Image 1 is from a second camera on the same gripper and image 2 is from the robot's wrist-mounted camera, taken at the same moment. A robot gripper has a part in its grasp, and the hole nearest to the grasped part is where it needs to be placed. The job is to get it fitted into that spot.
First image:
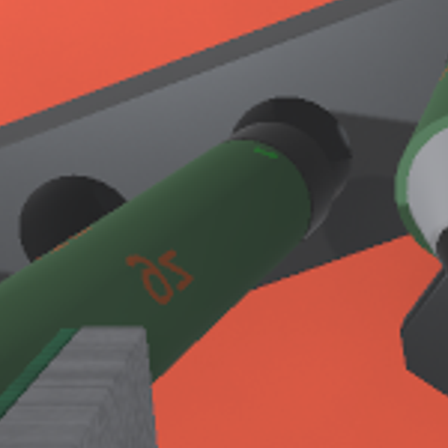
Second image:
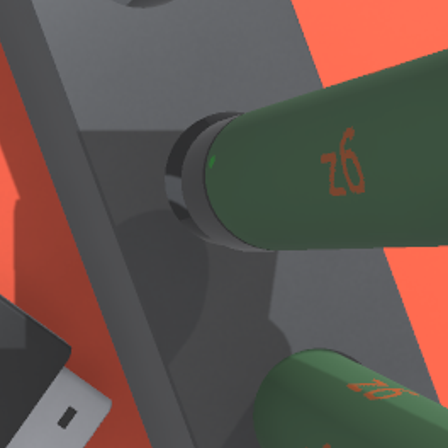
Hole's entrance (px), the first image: (290, 156)
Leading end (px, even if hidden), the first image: (277, 179)
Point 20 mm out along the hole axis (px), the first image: (258, 196)
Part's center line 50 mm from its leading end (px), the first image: (107, 312)
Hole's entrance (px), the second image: (231, 178)
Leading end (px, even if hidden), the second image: (244, 183)
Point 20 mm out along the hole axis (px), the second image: (286, 191)
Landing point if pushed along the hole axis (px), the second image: (223, 178)
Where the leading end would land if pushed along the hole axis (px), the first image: (290, 163)
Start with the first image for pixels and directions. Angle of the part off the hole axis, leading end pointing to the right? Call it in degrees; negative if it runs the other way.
+8
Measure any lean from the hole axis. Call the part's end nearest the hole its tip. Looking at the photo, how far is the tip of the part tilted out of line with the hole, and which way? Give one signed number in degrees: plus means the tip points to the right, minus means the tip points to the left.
8°
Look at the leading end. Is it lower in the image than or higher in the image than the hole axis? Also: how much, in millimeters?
Lower, 1 mm
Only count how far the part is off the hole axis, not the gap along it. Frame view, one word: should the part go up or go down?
up
